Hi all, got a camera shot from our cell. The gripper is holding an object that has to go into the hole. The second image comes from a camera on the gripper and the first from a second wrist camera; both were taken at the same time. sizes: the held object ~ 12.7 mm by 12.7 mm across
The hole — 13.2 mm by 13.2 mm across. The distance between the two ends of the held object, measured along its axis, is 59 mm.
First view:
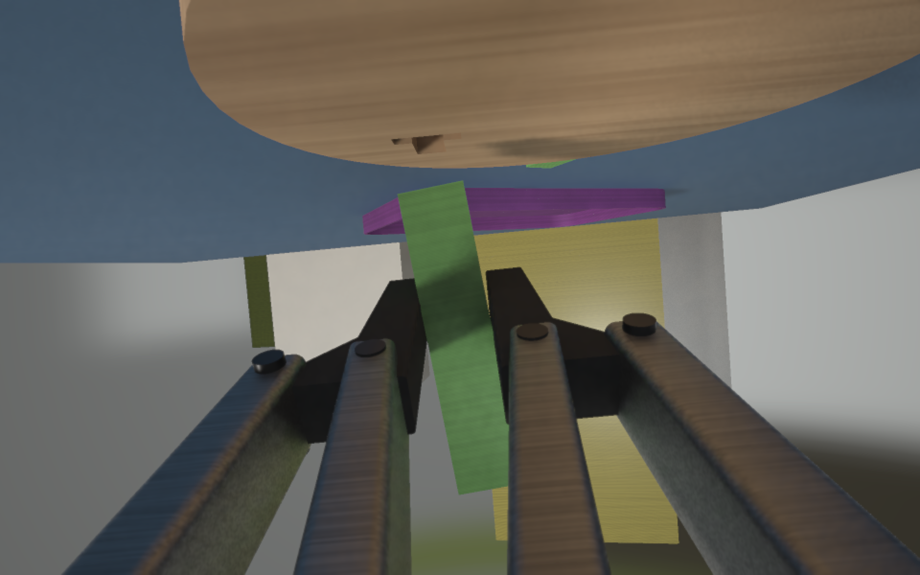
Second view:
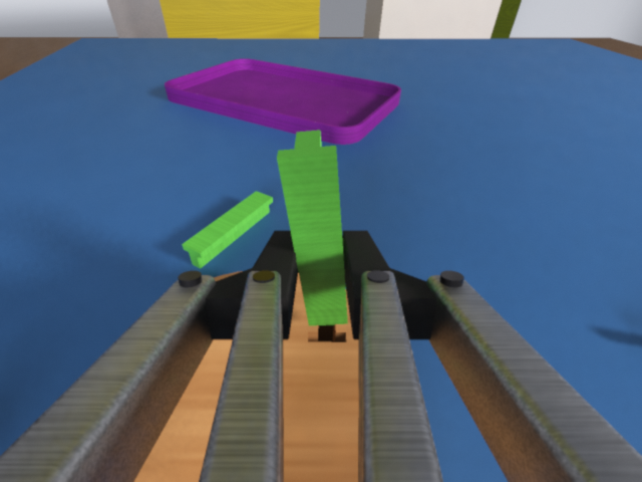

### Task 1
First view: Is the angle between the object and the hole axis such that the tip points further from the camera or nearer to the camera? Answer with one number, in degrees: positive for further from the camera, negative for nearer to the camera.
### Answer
0

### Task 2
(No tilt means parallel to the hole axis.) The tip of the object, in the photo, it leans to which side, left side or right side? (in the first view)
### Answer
left

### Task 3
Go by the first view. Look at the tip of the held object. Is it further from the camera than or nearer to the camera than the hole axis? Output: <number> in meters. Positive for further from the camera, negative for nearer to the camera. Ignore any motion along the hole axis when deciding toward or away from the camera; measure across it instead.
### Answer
0.0000

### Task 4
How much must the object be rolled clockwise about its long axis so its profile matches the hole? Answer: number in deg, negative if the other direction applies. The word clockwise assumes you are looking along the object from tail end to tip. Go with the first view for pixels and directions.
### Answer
0

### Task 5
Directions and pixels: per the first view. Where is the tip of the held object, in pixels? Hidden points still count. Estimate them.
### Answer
[432, 192]

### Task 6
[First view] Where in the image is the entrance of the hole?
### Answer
[429, 145]

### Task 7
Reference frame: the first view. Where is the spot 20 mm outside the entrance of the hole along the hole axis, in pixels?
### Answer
[437, 244]

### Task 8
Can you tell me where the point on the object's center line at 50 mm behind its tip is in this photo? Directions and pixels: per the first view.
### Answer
[480, 431]

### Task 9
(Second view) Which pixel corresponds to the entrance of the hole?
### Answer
[326, 325]

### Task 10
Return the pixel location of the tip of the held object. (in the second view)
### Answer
[327, 309]

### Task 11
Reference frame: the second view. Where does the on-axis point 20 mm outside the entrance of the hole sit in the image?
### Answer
[329, 288]

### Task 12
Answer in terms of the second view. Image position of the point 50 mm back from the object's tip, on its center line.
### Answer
[311, 179]

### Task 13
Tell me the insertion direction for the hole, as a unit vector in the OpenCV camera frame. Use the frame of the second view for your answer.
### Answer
[-0.02, 0.76, 0.66]

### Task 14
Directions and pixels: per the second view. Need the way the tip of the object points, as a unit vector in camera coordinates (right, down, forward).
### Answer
[0.09, 0.76, 0.64]

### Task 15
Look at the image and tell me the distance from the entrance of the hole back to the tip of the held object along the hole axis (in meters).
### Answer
0.0094 m

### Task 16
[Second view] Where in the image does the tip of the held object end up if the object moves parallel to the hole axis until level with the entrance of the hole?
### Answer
[326, 325]

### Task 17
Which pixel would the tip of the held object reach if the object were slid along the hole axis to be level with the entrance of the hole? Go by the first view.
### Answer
[429, 145]
